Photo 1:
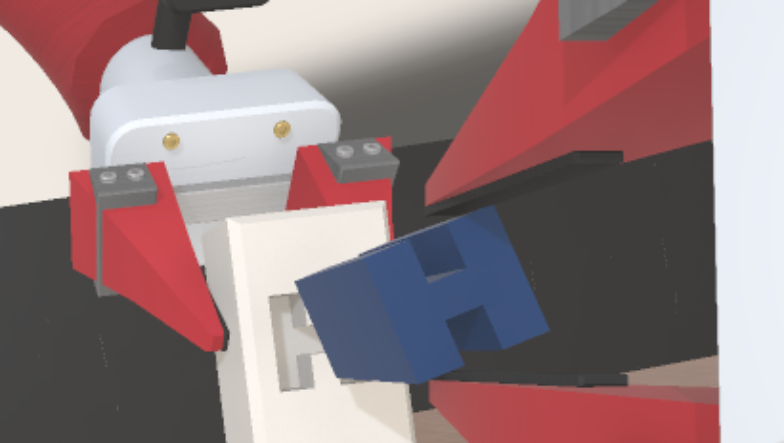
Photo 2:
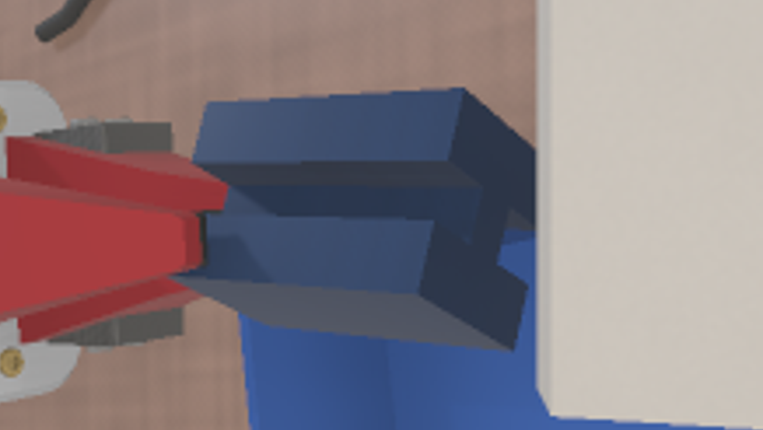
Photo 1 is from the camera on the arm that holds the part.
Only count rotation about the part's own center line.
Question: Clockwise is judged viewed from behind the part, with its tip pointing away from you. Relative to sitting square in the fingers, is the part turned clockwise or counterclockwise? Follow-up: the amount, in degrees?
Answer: Counterclockwise, 22°
